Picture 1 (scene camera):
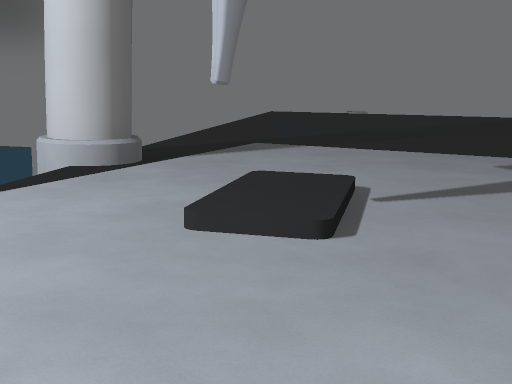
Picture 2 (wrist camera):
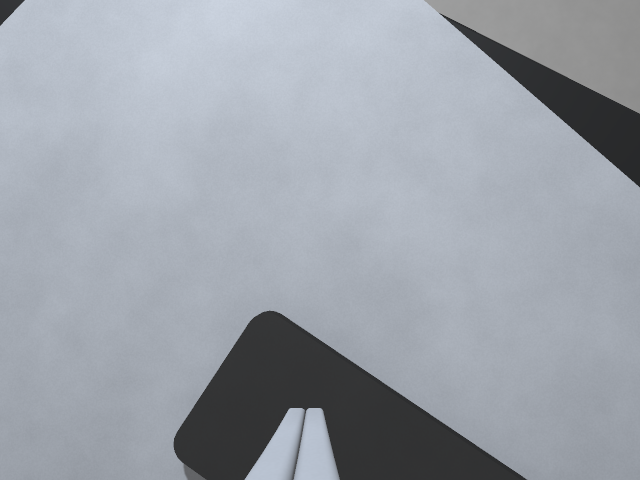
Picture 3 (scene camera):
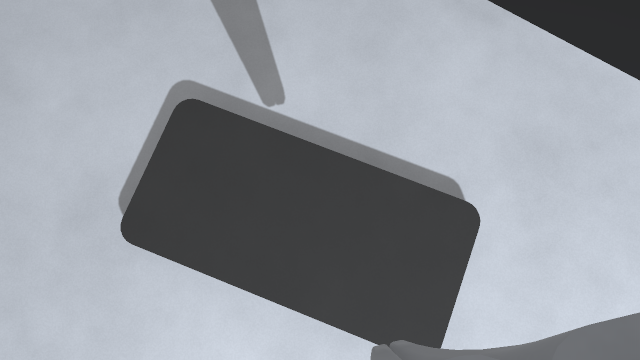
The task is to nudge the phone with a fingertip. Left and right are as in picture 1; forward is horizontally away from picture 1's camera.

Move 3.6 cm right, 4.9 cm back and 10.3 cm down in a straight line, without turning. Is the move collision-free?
No.
